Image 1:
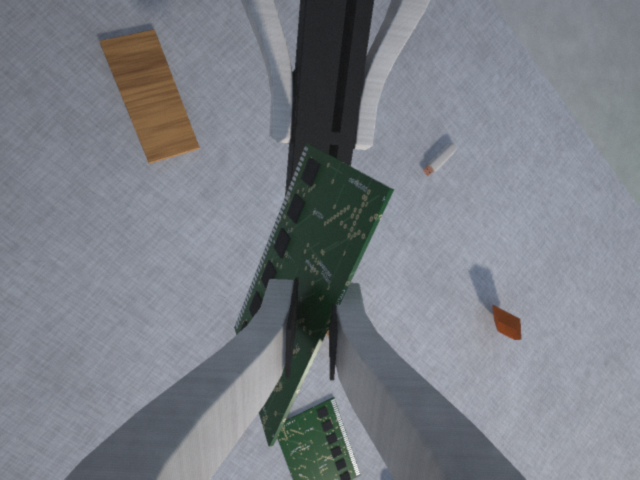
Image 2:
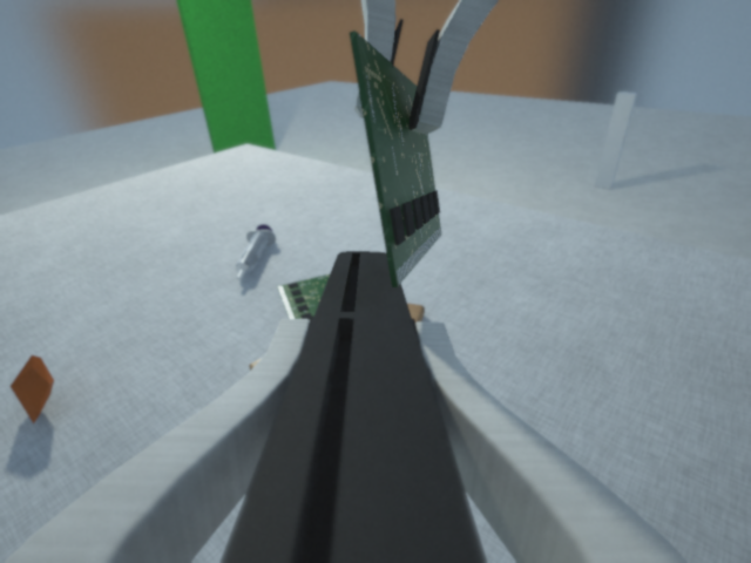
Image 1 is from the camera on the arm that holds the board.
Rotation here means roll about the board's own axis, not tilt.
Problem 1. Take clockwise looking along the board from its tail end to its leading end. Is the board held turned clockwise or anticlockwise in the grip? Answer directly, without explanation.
Clockwise
